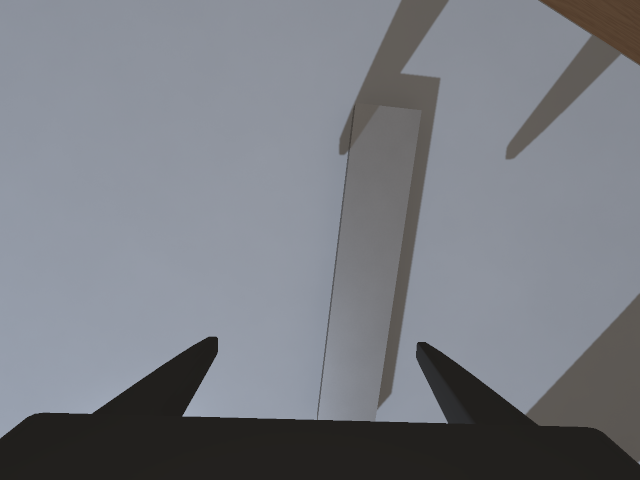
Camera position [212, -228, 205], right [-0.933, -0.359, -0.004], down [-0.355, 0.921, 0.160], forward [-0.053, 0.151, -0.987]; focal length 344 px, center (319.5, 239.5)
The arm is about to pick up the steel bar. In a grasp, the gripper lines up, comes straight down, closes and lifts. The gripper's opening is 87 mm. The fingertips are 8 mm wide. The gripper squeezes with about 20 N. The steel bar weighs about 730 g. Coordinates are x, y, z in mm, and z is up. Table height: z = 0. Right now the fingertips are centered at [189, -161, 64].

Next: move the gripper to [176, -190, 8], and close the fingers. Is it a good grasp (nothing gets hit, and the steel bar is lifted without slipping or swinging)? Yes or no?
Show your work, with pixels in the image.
Open fingertips: [281, 265] and [428, 269]
Their height above the table: 8 mm
Way in: clear.
The fingers overlap it by 6 mm from their tips.
Width at the pads: 35 mm
Once gripped, the pads press on it head-on.
Weight: about 730 g
Center of mass: [363, 277], 6 mm horizontally from the middle of where it's gripped
The pads can hold that.
Answer: Yes
